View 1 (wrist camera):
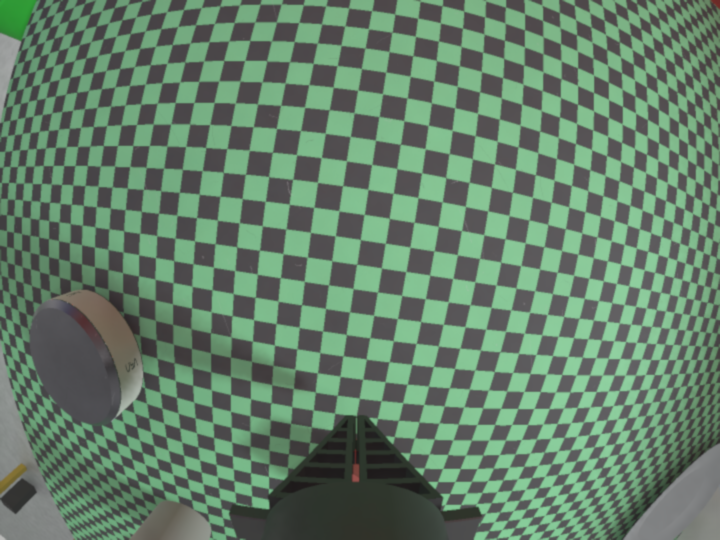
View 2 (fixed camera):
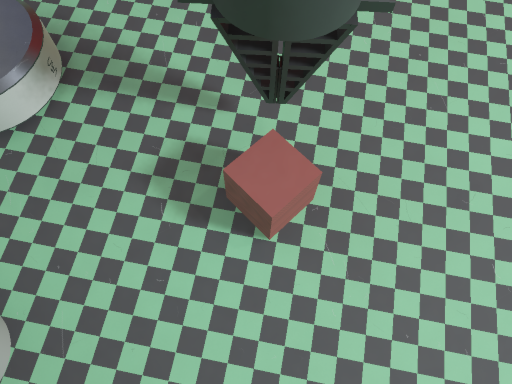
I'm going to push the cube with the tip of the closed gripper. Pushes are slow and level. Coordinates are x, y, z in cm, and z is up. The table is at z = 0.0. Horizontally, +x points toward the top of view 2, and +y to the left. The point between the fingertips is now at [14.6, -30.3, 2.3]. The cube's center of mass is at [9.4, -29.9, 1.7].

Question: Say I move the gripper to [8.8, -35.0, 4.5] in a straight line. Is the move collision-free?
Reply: Yes.
